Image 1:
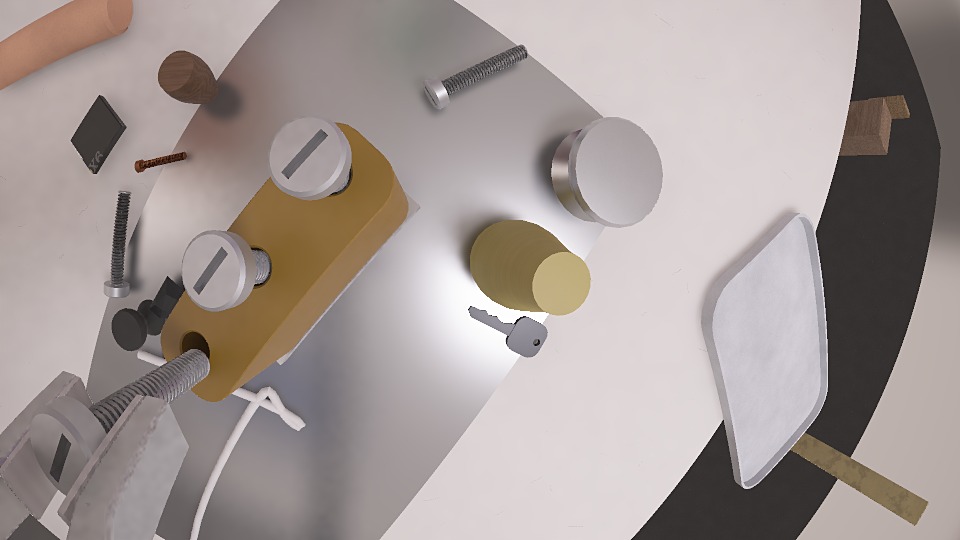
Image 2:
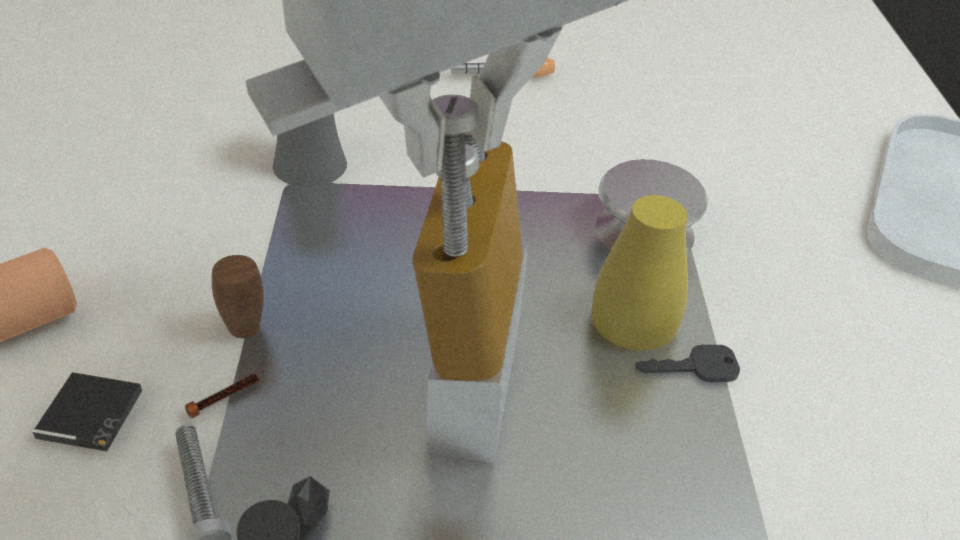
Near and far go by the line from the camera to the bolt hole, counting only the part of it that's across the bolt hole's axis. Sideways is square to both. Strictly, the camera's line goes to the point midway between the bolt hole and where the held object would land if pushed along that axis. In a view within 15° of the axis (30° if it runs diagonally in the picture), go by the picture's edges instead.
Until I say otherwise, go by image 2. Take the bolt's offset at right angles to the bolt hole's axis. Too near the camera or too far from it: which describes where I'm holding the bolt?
Too near the camera.
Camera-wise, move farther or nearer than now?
Farther
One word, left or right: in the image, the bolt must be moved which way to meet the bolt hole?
left
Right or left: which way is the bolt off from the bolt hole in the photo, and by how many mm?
Right, 2.8 mm
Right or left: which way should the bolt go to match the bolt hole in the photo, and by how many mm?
Left, 2.8 mm
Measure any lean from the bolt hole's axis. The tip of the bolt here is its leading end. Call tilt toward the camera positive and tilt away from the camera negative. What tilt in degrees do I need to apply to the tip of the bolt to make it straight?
-2°
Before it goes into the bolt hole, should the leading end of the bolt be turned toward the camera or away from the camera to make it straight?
away
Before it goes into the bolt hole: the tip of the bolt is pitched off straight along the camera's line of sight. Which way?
Toward the lens
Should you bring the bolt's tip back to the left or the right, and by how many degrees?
The right, 6°
